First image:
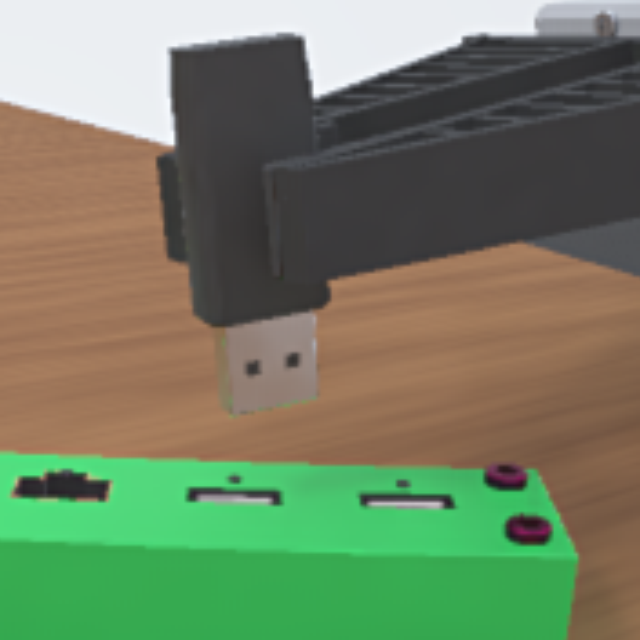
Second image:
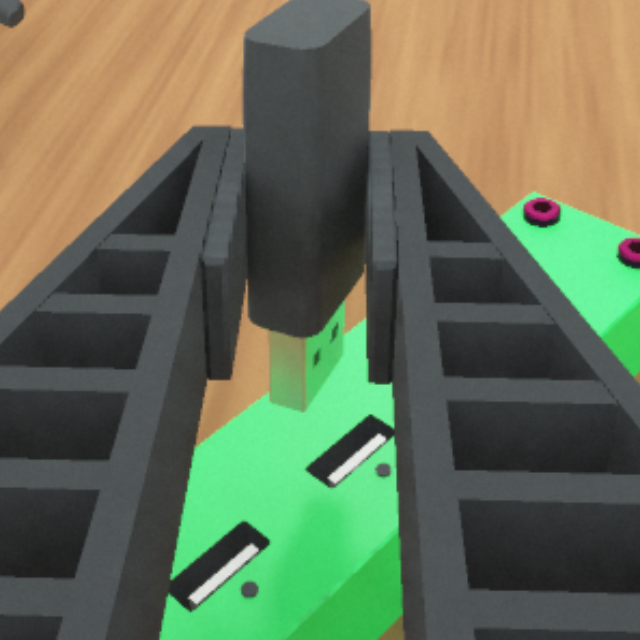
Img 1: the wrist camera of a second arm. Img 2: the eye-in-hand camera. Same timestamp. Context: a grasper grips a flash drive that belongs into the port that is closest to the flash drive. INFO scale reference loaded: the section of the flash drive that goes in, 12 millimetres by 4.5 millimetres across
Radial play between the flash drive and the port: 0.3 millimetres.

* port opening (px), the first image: (234, 495)
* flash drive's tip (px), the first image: (269, 403)
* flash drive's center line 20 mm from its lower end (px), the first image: (256, 248)
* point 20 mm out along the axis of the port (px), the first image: (240, 348)
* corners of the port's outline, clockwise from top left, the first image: (187, 486), (282, 490), (282, 505), (185, 501)
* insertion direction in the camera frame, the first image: [0.02, 0.97, 0.25]
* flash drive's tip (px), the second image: (307, 378)
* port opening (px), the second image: (352, 450)
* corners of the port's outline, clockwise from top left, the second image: (303, 469), (370, 413), (399, 431), (332, 490)
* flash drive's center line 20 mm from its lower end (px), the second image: (308, 235)
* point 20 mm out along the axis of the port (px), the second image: (342, 331)
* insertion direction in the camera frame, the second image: [0.07, 0.83, 0.55]
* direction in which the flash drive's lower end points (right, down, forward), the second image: [-0.01, 0.88, 0.48]
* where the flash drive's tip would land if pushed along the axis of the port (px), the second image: (316, 458)
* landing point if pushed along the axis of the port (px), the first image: (264, 504)

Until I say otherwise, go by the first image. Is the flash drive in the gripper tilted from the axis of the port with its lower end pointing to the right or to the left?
right

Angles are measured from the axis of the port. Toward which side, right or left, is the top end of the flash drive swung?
left

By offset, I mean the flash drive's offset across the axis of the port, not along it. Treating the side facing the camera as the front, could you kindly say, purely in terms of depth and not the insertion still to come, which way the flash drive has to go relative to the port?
Toward the back

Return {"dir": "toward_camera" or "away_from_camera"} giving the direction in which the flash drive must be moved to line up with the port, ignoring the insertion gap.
{"dir": "away_from_camera"}

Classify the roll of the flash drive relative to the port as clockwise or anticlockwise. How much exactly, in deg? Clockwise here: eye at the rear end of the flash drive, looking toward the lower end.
21 degrees anticlockwise

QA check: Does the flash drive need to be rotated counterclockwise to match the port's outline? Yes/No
No

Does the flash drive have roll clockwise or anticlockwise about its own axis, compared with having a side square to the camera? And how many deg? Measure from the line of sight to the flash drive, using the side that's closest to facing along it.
20 degrees anticlockwise

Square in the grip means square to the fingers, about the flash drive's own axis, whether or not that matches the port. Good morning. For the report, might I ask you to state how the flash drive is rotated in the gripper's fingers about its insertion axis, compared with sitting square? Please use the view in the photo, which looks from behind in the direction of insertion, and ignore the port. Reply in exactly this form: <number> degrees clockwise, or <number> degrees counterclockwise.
22 degrees clockwise

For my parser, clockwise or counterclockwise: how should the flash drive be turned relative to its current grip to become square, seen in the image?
counterclockwise

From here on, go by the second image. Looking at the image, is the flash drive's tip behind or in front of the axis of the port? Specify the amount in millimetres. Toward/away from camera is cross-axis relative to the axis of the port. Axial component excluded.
0.8 mm in front

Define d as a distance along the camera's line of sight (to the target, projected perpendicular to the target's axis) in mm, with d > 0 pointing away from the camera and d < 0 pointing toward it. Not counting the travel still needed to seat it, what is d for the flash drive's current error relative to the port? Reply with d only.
-0.8

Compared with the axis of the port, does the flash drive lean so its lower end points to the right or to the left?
left
